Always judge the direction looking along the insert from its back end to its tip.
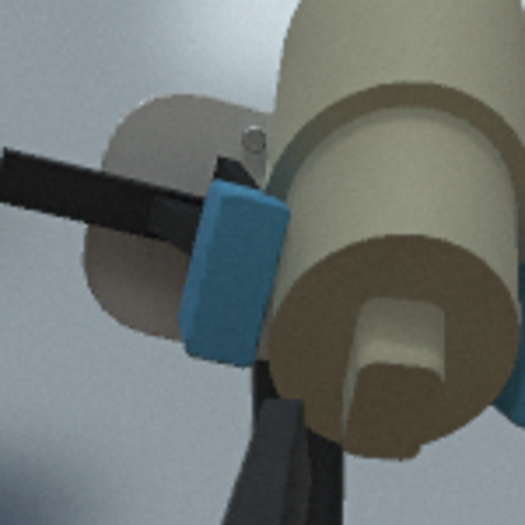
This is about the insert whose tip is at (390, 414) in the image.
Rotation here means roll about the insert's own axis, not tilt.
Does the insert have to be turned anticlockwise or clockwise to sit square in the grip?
Anticlockwise
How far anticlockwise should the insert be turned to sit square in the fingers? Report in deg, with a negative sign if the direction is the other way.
10
